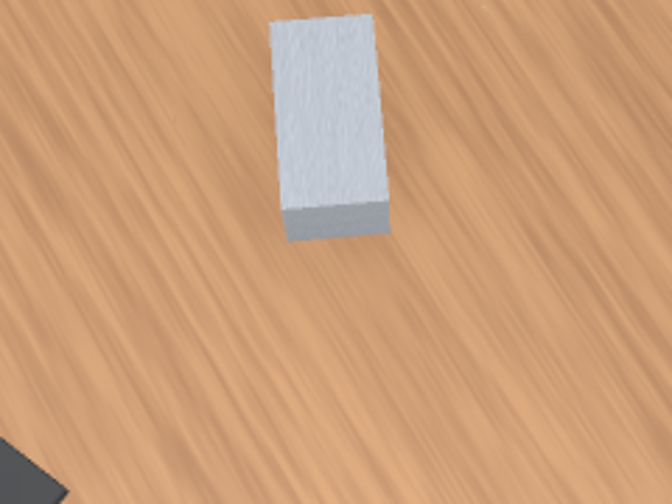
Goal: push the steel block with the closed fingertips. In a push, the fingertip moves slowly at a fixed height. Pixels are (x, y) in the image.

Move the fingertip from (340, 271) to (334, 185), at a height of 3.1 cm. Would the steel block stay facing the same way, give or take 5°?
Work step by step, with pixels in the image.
In the image, it goes mostly up.
The center of mass is at (329, 128). Projected to the push's height, it's at (328, 114).
The push's line passes through the center of mass.
Pushing up, through the center of mass, slides it with almost no turn.
Answer: Yes
